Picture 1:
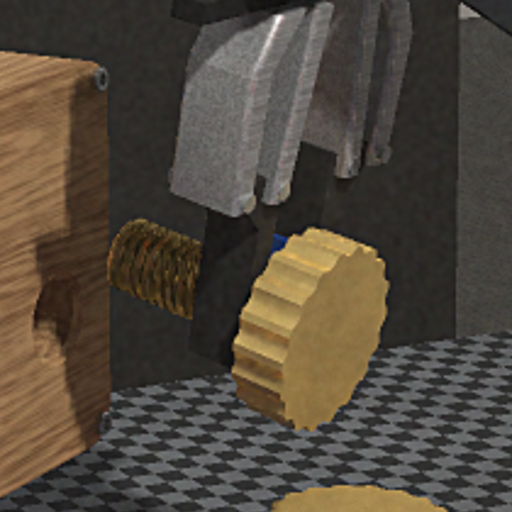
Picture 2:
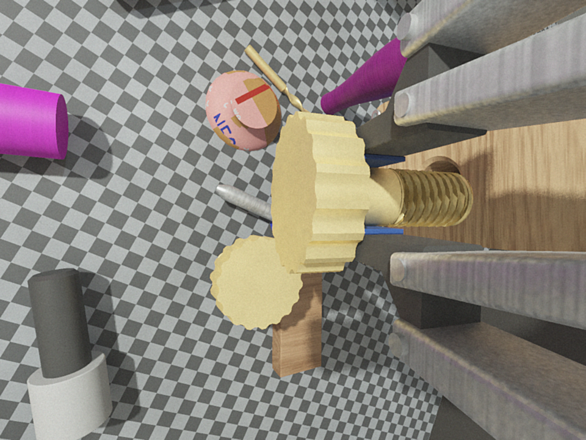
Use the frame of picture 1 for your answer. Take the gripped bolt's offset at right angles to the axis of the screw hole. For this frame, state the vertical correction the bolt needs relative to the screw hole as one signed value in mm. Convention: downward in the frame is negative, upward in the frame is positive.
-20.0 mm
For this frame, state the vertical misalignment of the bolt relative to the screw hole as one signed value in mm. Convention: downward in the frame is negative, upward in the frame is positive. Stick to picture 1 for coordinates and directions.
+20.0 mm
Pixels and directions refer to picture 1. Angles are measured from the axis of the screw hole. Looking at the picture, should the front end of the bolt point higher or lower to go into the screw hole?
lower
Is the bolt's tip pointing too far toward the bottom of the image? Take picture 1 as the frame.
No
